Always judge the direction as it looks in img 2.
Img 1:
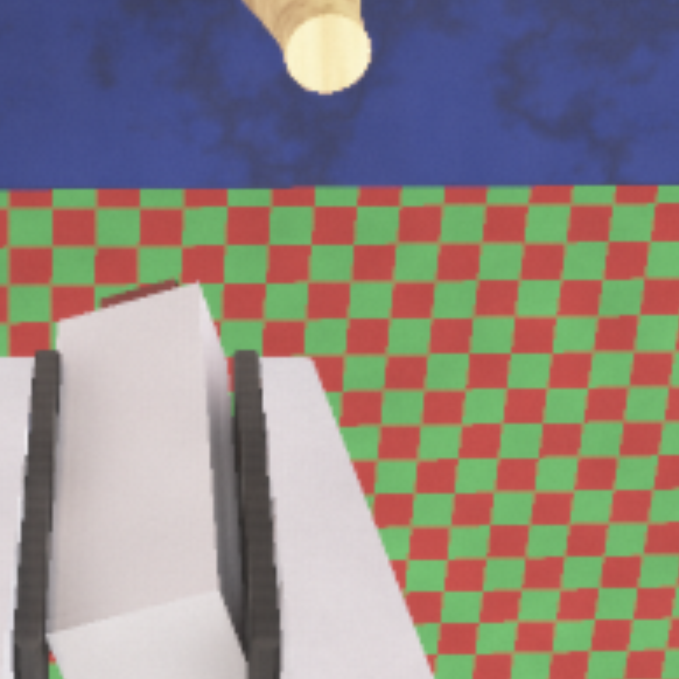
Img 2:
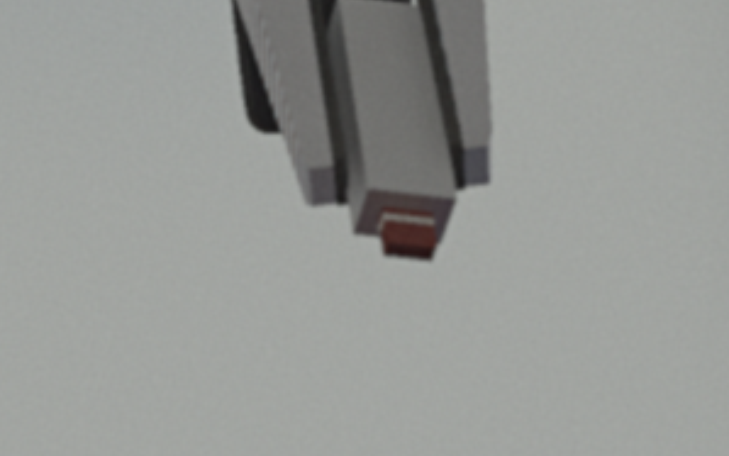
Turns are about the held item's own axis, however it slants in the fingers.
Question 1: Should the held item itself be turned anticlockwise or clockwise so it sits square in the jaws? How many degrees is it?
Anticlockwise, 18°
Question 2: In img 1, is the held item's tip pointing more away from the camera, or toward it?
Away
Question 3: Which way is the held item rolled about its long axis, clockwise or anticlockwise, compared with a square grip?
Clockwise
